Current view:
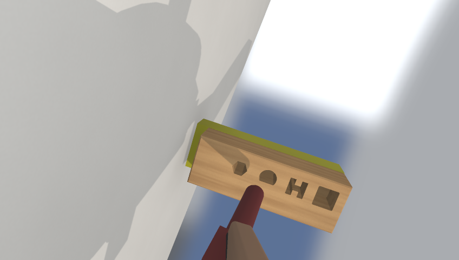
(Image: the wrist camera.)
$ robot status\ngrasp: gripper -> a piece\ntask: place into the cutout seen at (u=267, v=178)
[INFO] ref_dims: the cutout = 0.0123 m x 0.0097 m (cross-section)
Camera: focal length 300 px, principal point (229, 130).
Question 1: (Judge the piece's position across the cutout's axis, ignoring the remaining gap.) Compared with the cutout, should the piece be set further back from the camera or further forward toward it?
Further forward
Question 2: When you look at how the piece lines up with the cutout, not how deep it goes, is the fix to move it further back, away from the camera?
No
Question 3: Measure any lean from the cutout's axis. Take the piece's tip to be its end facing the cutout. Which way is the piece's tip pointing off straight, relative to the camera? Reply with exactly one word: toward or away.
toward
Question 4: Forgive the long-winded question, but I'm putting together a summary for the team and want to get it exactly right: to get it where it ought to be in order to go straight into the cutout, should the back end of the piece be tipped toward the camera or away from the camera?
Toward
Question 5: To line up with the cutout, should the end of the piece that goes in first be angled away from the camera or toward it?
away
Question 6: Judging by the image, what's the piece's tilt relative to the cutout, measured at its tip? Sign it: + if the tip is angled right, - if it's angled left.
6°
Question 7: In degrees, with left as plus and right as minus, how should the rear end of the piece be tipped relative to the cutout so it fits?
-6°
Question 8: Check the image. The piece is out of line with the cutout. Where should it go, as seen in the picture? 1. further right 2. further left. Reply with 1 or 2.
1
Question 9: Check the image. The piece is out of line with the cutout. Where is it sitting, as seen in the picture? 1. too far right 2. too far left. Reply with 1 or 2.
2
